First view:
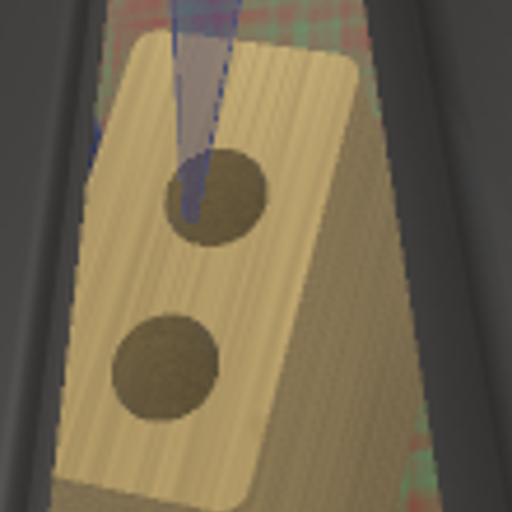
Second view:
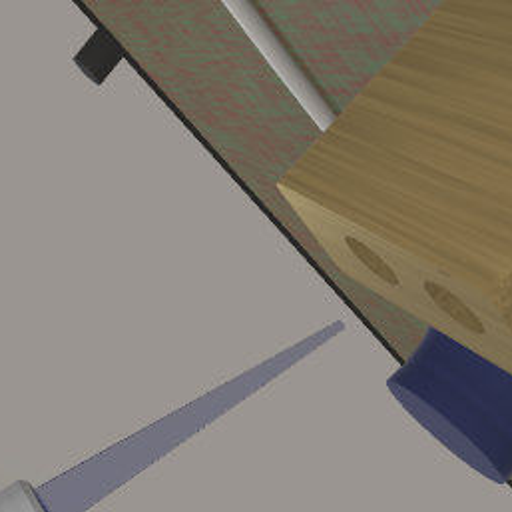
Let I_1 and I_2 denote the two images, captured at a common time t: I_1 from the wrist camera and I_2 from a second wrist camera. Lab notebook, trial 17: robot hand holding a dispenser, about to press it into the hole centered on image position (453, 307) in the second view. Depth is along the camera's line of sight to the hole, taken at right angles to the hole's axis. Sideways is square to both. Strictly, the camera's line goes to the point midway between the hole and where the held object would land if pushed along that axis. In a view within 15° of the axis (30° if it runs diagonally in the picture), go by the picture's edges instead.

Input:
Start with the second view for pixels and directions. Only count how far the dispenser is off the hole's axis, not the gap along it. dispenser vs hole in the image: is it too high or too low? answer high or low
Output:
high
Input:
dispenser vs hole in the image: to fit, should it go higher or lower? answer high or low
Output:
low
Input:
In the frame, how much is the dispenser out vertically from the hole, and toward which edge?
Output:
9 mm, toward the top edge
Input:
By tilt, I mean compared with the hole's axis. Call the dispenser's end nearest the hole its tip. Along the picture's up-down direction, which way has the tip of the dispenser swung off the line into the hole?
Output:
Downward
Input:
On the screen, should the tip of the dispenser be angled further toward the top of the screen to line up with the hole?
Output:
Yes
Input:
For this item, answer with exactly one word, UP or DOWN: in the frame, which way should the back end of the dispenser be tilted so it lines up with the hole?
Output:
DOWN
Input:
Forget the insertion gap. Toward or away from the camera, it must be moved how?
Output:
Toward the camera
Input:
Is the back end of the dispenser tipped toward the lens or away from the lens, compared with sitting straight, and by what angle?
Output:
Toward the lens, 8°
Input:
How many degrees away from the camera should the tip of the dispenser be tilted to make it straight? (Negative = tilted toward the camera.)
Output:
-8°
